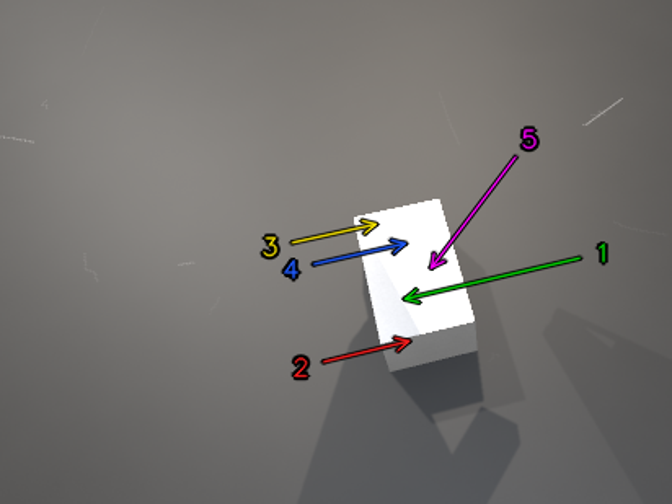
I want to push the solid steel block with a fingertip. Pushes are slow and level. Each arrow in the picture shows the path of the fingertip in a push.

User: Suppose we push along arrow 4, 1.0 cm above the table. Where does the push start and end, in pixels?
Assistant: From [313, 264] to [405, 243]

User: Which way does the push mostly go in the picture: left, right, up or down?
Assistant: right

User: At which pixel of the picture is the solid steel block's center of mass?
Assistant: [415, 283]

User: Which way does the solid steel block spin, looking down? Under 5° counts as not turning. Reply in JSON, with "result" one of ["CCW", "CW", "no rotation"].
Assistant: {"result": "CW"}
